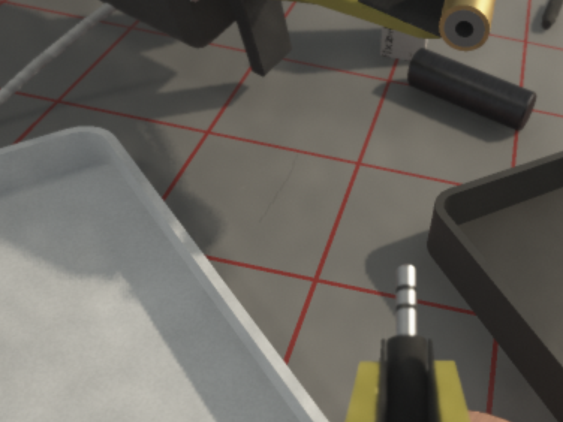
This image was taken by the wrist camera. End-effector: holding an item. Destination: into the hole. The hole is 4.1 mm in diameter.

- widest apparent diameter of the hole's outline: 19 px
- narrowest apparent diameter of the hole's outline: 17 px
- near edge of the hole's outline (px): (466, 20)
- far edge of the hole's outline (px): (462, 37)

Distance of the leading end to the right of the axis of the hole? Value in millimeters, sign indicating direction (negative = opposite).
-1.6
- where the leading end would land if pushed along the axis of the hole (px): (456, 29)

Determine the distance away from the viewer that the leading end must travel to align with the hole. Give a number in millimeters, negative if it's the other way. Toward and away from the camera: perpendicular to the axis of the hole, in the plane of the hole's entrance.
-0.6
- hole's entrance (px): (464, 29)

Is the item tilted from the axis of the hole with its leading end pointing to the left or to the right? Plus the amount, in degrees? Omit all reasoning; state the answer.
left, 11°

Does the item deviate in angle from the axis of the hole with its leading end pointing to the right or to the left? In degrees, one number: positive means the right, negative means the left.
-11
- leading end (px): (406, 267)
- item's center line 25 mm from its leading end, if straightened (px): (376, 404)
